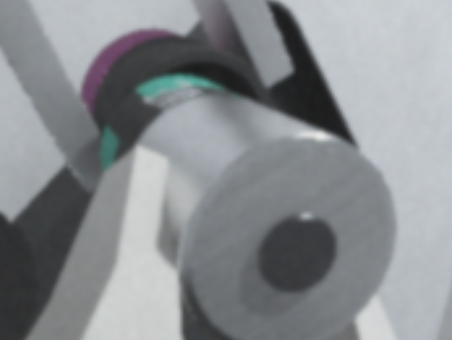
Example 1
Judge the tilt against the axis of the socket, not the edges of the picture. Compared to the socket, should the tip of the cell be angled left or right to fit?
Left.
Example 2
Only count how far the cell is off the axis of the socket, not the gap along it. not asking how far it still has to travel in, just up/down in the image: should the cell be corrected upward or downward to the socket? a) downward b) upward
b
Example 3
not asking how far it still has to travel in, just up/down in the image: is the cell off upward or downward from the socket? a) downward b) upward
a
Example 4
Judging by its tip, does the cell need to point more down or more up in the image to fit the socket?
up
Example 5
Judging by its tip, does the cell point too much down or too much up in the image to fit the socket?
down
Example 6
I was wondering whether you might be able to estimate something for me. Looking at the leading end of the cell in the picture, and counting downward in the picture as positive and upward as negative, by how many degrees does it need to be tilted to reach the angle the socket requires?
-4°
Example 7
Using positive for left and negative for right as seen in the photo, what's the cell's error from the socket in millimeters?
+7 mm
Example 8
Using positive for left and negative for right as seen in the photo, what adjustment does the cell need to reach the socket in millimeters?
-7 mm
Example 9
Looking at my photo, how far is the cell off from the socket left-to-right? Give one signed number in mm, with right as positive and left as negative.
-7 mm
